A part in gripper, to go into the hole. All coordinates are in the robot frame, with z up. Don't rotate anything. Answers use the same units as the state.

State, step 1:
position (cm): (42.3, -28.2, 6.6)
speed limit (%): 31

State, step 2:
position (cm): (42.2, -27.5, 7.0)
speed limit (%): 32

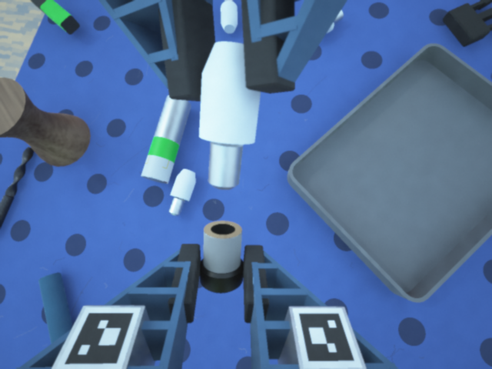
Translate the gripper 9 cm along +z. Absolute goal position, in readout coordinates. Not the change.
(42.2, -27.5, 16.0)
